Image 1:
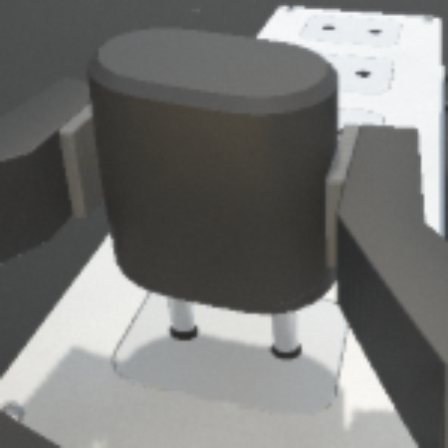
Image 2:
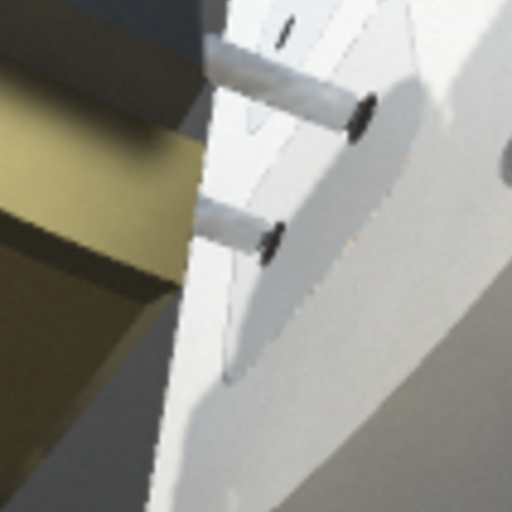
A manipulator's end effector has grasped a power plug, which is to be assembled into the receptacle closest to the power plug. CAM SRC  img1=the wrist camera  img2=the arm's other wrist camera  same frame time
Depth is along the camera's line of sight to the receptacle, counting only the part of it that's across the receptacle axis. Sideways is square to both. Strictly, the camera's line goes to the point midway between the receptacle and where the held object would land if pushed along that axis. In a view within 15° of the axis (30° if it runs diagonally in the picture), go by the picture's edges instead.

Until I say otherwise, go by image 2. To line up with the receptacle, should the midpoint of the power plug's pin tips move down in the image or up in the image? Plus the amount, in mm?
0.0 mm
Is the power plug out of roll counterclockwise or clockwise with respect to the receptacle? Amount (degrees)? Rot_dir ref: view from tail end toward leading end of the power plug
Clockwise, 1°
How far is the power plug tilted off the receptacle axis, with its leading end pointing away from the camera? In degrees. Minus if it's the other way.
0
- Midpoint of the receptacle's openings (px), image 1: (234, 340)
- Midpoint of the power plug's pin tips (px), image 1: (233, 336)
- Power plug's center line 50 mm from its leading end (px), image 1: (212, 101)
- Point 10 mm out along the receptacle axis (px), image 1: (229, 303)
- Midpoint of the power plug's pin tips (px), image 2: (304, 180)
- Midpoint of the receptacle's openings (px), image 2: (315, 184)
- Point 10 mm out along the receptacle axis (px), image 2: (221, 148)
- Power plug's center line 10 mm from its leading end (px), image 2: (210, 143)
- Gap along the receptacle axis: 1.2 mm
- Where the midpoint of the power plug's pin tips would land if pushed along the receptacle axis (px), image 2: (315, 184)
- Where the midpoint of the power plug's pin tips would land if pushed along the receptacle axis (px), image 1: (234, 340)
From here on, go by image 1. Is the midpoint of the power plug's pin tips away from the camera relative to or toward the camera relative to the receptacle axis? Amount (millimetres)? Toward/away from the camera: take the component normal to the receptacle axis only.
0.0 mm
